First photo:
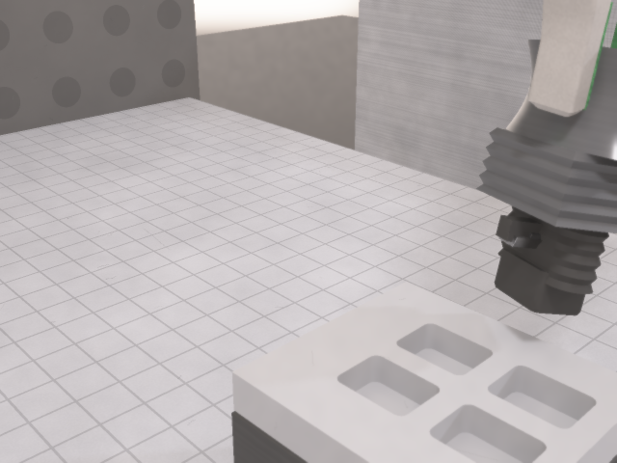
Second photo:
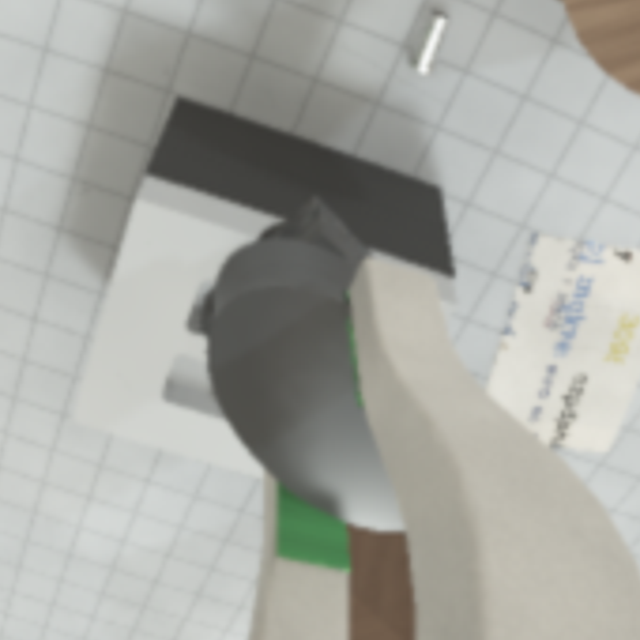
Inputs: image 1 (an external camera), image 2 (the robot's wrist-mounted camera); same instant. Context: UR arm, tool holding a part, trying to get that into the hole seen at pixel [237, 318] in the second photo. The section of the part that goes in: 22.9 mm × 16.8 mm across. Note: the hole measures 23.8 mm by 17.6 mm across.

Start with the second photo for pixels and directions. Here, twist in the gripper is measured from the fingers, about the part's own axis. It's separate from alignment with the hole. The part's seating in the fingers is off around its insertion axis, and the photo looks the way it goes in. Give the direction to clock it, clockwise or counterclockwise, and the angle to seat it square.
counterclockwise, 28°
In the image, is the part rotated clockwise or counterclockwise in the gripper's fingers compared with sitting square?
clockwise
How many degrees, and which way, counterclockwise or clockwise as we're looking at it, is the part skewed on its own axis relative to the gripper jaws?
28 degrees clockwise
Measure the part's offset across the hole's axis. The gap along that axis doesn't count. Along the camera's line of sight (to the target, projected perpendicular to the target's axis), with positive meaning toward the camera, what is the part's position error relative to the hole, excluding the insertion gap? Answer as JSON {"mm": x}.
{"mm": 22.6}
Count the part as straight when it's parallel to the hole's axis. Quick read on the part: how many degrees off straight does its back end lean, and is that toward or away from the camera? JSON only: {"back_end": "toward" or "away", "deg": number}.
{"back_end": "toward", "deg": 14}
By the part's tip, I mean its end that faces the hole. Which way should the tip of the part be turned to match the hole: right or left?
Right
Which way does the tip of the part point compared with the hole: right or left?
Left
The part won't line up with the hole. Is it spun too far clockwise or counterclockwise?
It's spun 28° too far clockwise.
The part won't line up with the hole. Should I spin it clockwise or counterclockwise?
Spin it 28° counterclockwise.
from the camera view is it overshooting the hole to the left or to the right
to the right
